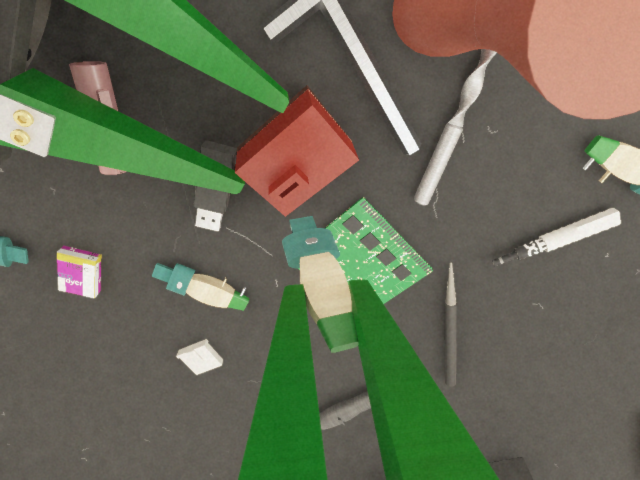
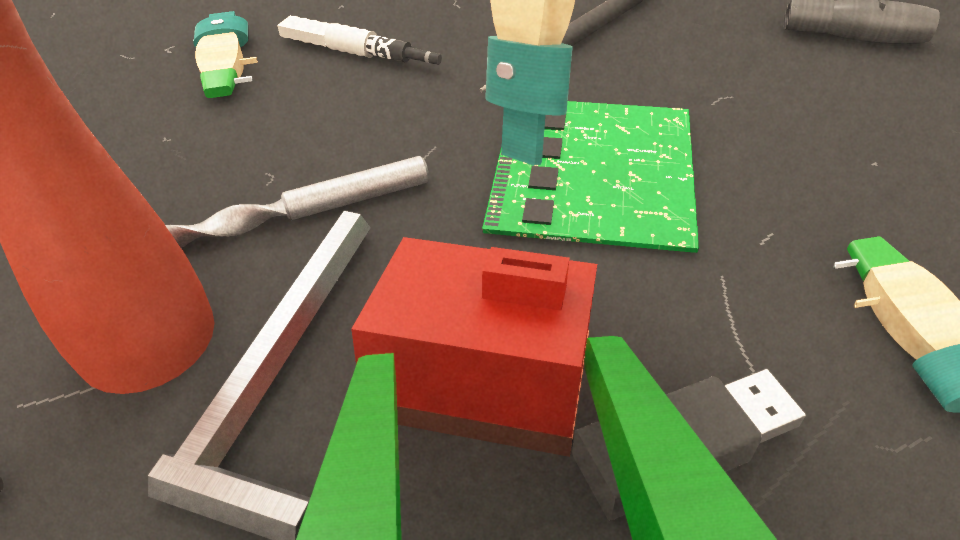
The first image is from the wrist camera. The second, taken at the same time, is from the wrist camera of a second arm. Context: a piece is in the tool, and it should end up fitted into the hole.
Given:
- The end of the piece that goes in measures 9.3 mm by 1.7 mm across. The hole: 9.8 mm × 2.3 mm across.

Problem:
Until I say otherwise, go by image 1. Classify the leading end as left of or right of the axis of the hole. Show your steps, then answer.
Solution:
Leading end at (300, 219), hole at (288, 190)
Gap along the axis ≈ 21.4 mm
Pushed straight in, it lands at (297, 190)
Its miss has a component of 8.1 px right
Scale that way ≈ 2.34 px/mm
Offset = 8.1 / 2.34 = 3.5 mm
Final answer: Right

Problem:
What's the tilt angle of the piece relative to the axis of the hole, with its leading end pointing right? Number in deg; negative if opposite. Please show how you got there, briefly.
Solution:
Leading end at (300, 219)
50 mm back along its center line: (339, 332)
If it were straight, that would be at (314, 321)
The difference has a component of 25.2 px right
At about 3.38 px/mm, that's 25.2 / 3.38 = 7.5 mm
Its back end leans asin(7.5 / 50) = 9° that way, so its leading end points left
Final answer: -9

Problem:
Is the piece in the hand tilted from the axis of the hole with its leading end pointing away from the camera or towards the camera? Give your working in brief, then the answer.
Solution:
Leading end at (300, 219)
50 mm back along its center line: (339, 332)
If it were straight, that would be at (314, 321)
The difference has a component of 18.1 px away from the camera
At about 2.13 px/mm, that's 18.1 / 2.13 = 8.5 mm
Its back end leans asin(8.5 / 50) = 10° that way, so its leading end points towards the camera
Final answer: Towards

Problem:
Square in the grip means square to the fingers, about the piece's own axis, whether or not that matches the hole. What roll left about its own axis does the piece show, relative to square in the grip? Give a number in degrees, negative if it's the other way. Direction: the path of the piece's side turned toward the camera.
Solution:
-1

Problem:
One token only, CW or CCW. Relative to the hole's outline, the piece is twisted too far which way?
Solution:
CW
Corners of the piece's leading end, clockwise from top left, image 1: (289, 219), (311, 215), (311, 218), (289, 222)
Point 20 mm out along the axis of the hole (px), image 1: (291, 217)
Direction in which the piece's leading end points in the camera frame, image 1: [-0.27, -0.72, 0.64]
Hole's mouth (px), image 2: (526, 264)
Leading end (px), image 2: (520, 159)
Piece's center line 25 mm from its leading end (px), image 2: (530, 13)
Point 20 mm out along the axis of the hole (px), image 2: (532, 174)
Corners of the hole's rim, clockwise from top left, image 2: (503, 257), (552, 264), (550, 271), (500, 263)
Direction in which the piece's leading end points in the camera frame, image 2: [-0.04, 0.92, 0.40]
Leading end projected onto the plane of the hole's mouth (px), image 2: (516, 255)
